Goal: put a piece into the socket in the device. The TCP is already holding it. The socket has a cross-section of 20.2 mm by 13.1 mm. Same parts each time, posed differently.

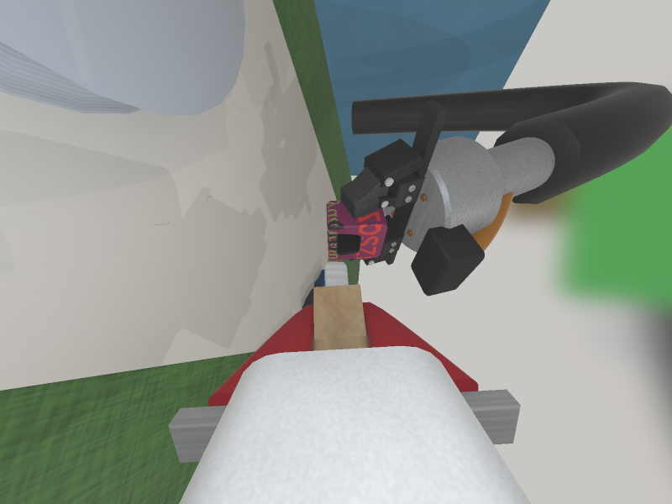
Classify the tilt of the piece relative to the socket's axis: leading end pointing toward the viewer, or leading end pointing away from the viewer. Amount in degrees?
toward, 4°

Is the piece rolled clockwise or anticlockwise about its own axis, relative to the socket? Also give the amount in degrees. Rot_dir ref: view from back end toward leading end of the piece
anticlockwise, 2°

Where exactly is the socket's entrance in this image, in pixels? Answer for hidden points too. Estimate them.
[348, 244]

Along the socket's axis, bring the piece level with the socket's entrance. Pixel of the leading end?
[334, 245]

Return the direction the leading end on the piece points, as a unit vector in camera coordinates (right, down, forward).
[-0.06, -0.85, 0.53]

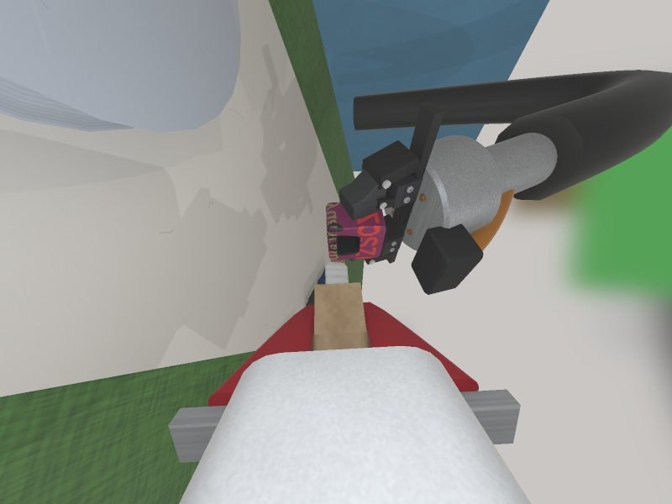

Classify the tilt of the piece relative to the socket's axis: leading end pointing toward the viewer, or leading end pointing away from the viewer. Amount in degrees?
away, 1°

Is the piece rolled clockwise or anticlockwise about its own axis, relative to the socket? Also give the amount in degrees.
clockwise, 1°

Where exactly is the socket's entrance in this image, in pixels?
[348, 245]

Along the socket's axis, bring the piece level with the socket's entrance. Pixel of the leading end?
[334, 245]

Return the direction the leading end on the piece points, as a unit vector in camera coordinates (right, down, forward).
[-0.05, -0.81, 0.58]
